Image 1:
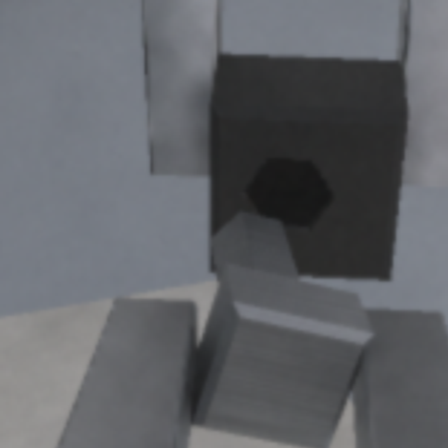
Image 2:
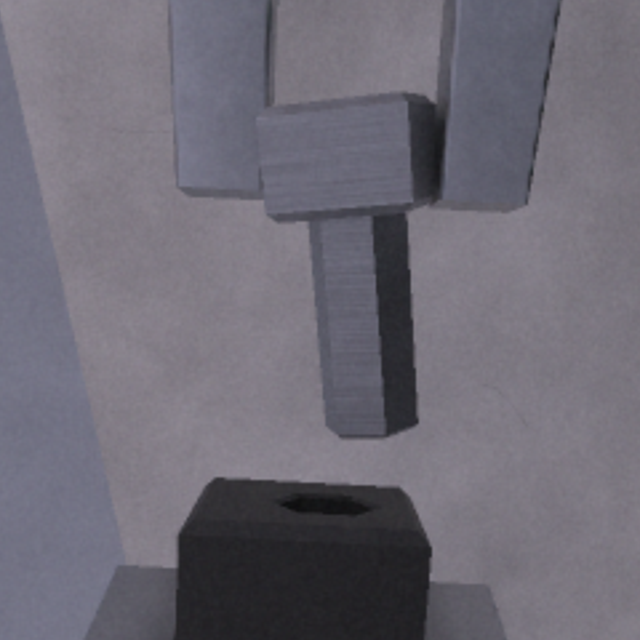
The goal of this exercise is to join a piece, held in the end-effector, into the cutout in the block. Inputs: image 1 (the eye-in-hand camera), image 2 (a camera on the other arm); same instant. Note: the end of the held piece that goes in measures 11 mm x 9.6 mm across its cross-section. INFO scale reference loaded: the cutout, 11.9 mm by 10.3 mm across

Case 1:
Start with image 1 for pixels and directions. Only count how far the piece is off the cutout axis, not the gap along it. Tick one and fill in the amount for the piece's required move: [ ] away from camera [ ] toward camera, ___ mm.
Toward camera, 3.6 mm
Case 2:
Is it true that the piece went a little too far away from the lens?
Yes
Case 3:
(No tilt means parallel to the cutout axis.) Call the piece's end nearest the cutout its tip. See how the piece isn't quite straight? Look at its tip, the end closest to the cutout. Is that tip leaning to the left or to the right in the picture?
Left
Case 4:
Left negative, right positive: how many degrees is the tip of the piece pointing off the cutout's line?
-8°
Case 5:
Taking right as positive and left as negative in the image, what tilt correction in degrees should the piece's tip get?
8°
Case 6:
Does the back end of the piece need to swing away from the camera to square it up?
Yes
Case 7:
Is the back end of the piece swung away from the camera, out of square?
No
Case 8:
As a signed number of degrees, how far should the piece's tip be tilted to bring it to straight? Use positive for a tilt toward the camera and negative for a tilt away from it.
+7°
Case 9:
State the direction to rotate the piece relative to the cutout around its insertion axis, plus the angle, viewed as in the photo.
counterclockwise, 16°
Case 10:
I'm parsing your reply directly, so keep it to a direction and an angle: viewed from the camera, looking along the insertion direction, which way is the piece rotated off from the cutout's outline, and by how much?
clockwise 16°
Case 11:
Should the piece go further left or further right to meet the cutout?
right
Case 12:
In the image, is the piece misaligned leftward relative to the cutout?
Yes
